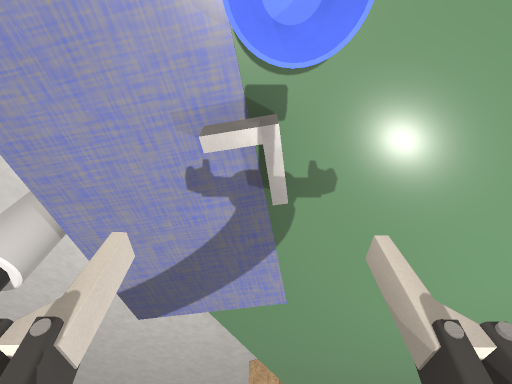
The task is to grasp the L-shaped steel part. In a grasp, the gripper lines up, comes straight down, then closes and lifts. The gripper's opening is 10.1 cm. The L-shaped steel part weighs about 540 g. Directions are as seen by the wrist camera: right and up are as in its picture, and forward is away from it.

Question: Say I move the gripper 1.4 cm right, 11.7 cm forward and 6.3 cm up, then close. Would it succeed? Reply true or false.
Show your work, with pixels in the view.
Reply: Open fingertips: [212, 145] and [326, 147]
Their height above the table: 3.8 cm
Way in: clear.
Between the pads: nothing. They close 0.9 cm short of it.
Answer: false

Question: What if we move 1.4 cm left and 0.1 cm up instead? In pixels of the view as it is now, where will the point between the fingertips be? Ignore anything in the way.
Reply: [219, 243]

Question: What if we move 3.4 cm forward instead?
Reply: [252, 233]

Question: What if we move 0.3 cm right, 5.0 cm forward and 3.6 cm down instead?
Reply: [257, 286]

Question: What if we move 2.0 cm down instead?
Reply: [251, 292]

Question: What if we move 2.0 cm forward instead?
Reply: [251, 237]

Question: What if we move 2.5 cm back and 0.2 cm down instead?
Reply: [249, 269]

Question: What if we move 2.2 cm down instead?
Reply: [251, 299]
